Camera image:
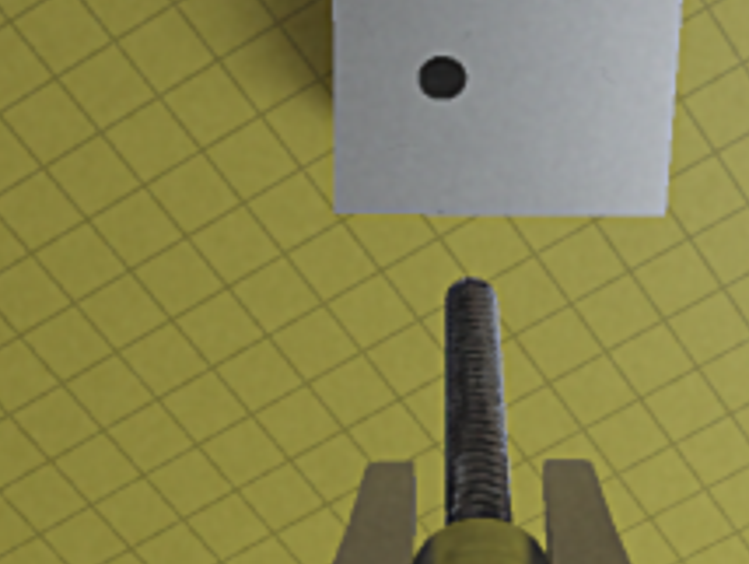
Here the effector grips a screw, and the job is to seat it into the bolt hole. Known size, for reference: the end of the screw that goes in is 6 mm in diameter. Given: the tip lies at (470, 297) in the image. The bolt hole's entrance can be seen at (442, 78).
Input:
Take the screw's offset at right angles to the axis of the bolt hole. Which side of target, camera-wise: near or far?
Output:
Far.

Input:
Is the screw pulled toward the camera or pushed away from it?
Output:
pushed
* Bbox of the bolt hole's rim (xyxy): [417, 55, 466, 100]
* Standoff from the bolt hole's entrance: 44.6 mm
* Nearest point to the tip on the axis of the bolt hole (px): (443, 277)
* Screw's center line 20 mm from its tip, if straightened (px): (477, 444)
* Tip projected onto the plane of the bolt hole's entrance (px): (462, 94)
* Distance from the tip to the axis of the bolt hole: 4.0 mm
